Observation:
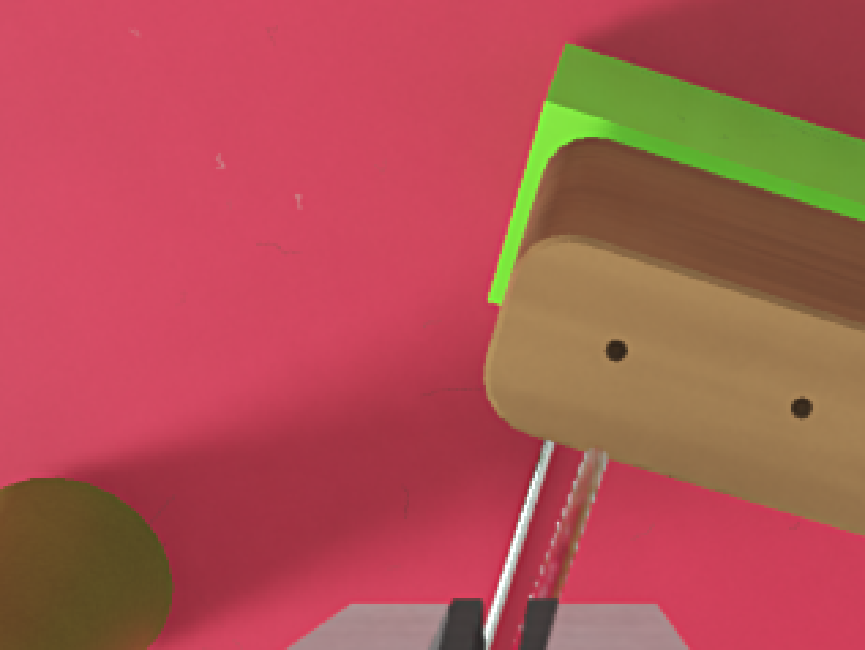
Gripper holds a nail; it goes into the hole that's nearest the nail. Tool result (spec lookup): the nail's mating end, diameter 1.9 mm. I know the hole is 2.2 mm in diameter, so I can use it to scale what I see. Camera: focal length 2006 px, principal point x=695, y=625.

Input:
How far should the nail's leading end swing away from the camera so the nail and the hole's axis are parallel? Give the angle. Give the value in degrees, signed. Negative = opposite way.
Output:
-1
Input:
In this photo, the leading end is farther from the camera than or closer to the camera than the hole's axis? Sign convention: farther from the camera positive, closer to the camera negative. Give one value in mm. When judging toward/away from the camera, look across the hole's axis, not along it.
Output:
-4
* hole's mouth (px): x=616, y=350
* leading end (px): x=599, y=447
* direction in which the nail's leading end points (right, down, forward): [0.07, -0.40, 0.92]
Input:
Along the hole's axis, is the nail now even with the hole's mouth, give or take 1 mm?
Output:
no
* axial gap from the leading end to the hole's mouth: 38 mm
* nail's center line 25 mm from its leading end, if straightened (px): x=584, y=575
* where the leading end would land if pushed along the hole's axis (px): x=616, y=311
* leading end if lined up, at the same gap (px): x=599, y=494
